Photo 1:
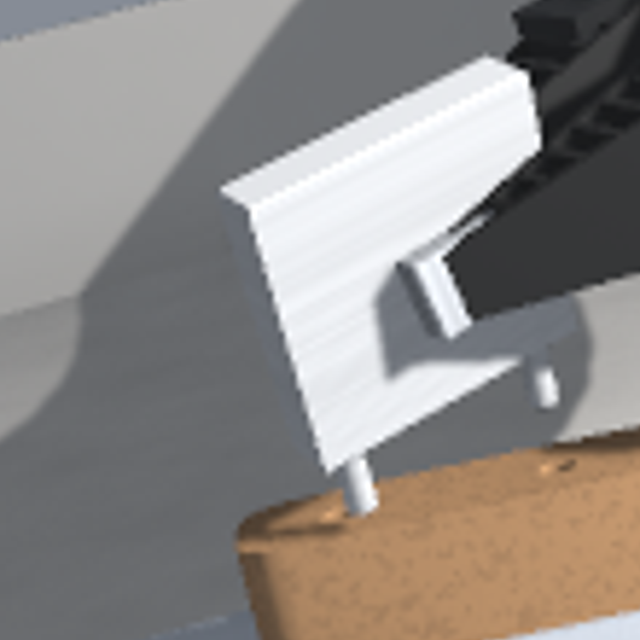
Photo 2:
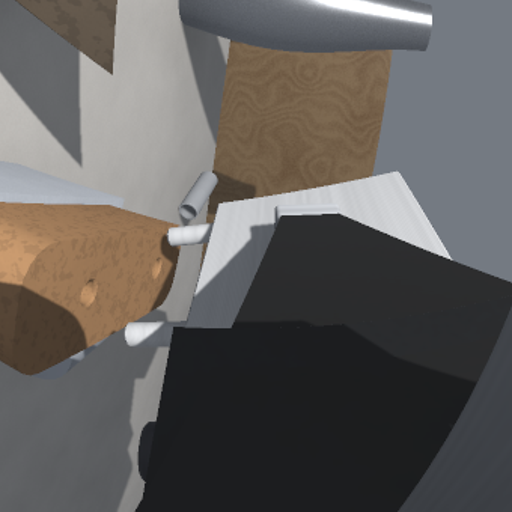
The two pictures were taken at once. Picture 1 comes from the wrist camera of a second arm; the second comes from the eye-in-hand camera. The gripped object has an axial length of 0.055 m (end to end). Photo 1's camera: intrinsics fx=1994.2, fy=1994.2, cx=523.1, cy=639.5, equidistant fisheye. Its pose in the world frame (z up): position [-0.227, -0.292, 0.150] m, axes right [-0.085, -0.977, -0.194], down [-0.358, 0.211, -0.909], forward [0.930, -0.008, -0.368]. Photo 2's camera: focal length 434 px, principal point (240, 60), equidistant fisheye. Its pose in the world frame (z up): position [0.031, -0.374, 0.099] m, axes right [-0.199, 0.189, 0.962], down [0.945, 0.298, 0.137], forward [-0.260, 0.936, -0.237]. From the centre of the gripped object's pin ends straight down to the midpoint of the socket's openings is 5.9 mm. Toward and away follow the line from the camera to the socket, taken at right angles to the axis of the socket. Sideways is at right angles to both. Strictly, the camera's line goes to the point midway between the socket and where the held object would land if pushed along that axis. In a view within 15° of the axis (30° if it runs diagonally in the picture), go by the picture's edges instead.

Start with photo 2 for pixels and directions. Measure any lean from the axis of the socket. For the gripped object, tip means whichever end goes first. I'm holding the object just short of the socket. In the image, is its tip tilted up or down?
Down
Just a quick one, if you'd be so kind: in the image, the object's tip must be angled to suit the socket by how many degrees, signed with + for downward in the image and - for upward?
-20°
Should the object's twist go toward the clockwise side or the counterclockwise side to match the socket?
clockwise
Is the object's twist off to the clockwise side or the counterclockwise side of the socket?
counterclockwise
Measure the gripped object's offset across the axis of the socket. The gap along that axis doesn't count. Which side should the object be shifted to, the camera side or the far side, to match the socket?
The far side, 3 mm.
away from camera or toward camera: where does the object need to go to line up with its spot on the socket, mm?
away from camera, 3 mm
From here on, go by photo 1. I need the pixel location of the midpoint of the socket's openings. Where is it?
(447, 490)
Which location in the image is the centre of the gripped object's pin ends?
(454, 454)
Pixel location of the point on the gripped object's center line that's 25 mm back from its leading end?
(420, 315)
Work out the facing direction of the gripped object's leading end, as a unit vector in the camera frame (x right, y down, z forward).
[0.17, 0.72, 0.67]
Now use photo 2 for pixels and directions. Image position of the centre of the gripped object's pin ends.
(151, 279)
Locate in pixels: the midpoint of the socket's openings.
(128, 279)
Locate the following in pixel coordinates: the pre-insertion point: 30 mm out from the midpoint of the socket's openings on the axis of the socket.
(266, 317)
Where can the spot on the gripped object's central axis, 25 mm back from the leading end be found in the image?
(273, 267)
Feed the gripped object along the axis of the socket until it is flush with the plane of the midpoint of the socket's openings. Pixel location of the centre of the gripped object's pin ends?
(125, 271)
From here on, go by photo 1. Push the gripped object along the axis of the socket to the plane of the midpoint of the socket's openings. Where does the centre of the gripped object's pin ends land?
(462, 491)
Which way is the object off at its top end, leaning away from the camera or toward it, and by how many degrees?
Toward the camera, 20°
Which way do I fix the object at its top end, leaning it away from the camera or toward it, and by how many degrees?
Away from the camera, 20°
